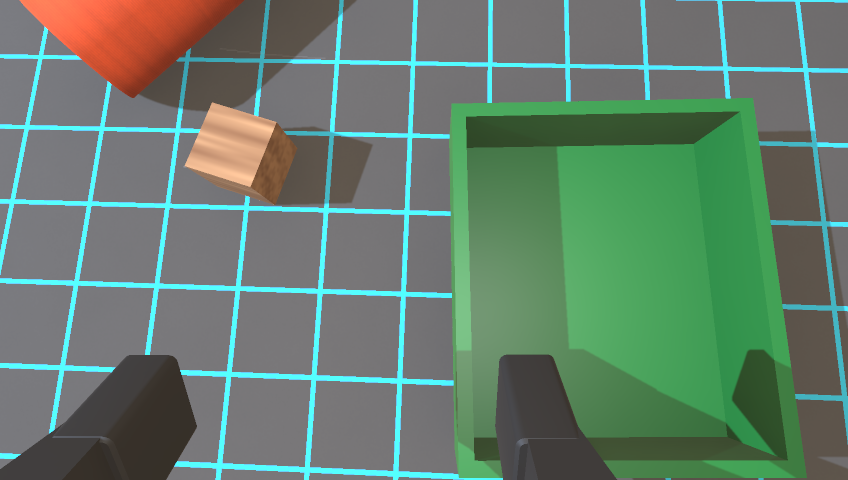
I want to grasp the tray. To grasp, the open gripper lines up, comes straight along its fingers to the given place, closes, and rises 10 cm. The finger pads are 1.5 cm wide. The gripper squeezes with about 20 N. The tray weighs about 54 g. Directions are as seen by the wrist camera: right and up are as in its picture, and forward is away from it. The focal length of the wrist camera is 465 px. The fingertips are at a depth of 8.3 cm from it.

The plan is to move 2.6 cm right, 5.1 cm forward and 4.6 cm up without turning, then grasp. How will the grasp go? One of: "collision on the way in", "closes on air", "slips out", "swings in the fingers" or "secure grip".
secure grip

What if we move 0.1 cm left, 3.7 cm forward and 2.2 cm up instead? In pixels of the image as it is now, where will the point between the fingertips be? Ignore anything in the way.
(362, 260)

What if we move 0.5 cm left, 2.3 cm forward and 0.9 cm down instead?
(336, 400)

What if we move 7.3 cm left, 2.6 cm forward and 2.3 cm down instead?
(45, 453)

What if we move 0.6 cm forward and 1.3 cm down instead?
(347, 448)

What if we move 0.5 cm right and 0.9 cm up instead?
(370, 339)

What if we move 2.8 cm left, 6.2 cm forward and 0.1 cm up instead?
(287, 325)

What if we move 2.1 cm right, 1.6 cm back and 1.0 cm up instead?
(468, 359)
